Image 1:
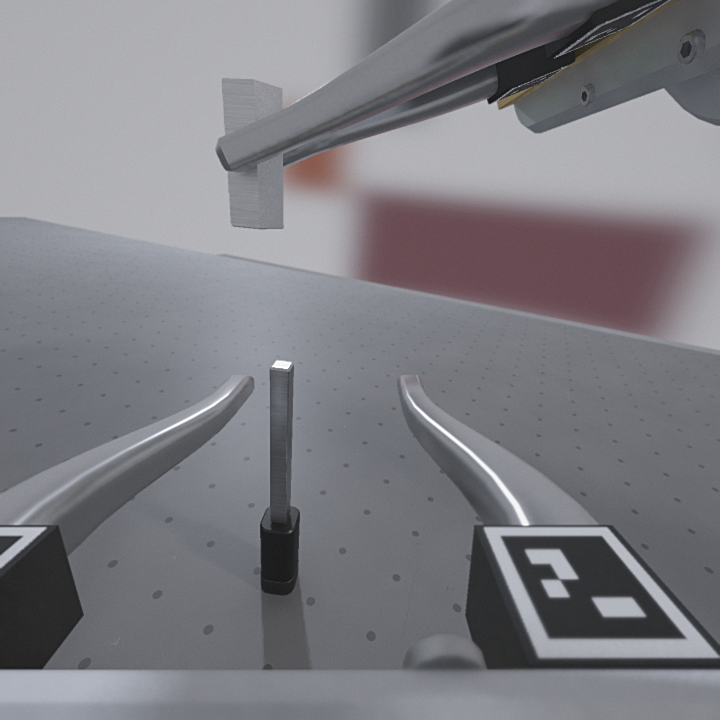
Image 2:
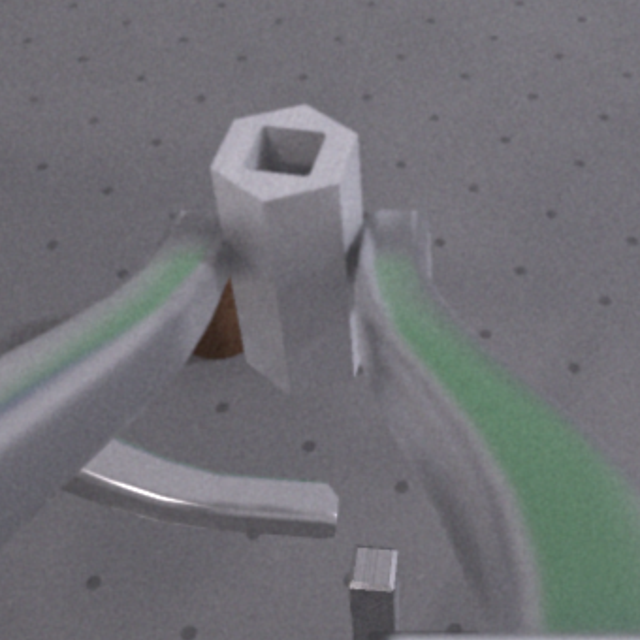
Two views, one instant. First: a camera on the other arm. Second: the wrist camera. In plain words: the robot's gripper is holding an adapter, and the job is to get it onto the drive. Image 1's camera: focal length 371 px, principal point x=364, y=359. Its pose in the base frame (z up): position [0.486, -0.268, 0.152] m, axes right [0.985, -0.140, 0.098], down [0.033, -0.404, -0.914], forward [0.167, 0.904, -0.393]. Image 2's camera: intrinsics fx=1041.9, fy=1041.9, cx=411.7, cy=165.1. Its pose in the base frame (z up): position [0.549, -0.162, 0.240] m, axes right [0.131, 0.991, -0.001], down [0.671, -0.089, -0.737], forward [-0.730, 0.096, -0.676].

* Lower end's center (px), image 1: x=257, y=226
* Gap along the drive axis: 42 mm
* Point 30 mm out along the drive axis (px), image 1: x=283, y=270
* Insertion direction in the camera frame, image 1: [-0.10, 0.91, 0.39]
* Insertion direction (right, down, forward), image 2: [0.00, 0.74, 0.68]
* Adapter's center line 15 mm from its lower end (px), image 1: x=254, y=161
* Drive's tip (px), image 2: x=373, y=565
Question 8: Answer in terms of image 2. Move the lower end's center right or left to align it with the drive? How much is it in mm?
6 mm right
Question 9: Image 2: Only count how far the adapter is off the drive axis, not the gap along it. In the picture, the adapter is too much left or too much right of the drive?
Too much left
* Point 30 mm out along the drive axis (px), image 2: x=366, y=446
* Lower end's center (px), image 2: x=308, y=346
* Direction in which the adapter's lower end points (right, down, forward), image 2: [0.01, 0.75, 0.66]
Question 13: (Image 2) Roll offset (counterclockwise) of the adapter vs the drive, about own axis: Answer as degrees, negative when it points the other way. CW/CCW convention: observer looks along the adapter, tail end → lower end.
-5.8
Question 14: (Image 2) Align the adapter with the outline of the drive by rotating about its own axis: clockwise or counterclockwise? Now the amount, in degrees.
5.8° counterclockwise
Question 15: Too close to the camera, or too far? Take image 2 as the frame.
Too far.
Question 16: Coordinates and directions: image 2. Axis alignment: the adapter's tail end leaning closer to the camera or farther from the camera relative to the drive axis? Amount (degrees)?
1.3° farther
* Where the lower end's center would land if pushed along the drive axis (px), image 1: x=259, y=371
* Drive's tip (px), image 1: x=282, y=364
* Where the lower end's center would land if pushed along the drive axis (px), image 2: x=328, y=527
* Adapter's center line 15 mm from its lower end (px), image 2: x=298, y=257
